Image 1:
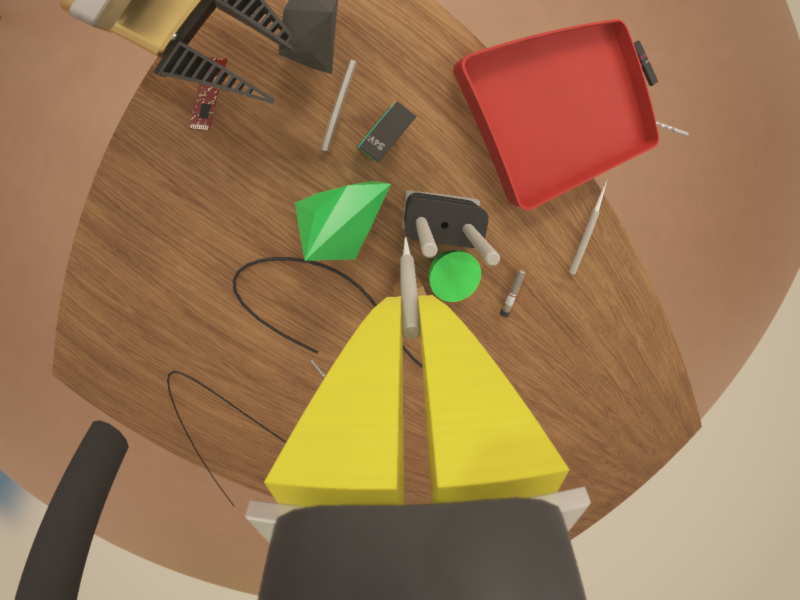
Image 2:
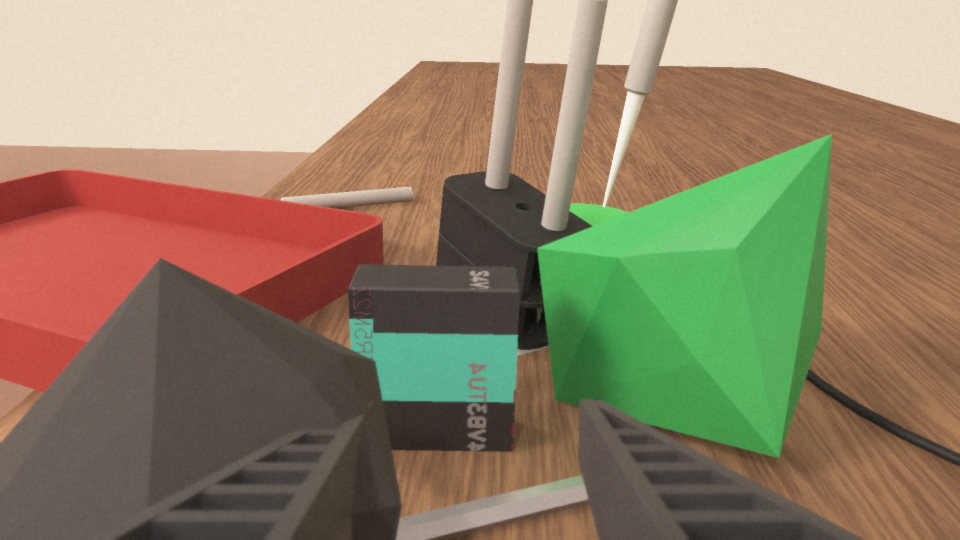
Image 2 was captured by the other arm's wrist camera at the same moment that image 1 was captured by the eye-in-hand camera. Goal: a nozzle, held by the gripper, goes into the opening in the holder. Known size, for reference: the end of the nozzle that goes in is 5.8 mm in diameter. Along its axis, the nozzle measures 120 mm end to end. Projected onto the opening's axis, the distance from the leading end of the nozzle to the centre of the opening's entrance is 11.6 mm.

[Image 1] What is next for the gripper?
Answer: Swing the nozzle's tail end 7° toward the top of the picture, pivoting on its tip. Shift the nozzle 31.5 mm right and 7.6 mm toward the top of the picture. Then slide it straight in.
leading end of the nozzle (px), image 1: [405, 237]
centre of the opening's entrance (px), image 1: [444, 225]
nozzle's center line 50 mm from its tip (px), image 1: [407, 266]
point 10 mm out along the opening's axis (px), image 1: [446, 228]
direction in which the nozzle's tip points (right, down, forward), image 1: [-0.01, -0.53, 0.85]
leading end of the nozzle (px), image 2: [604, 206]
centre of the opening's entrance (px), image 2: [523, 206]
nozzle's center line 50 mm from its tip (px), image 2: [645, 61]
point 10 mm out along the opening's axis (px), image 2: [527, 181]
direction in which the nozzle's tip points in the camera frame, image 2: [-0.19, 0.89, 0.40]
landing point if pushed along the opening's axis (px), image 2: [598, 236]
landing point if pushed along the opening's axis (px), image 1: [405, 234]
